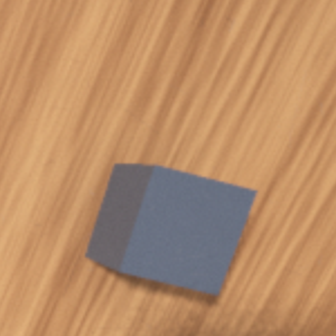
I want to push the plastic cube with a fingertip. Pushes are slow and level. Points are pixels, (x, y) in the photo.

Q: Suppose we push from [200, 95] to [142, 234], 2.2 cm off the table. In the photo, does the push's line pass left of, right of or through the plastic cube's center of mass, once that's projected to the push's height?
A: Left of it

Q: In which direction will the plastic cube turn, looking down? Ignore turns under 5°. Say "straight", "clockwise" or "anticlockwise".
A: anticlockwise
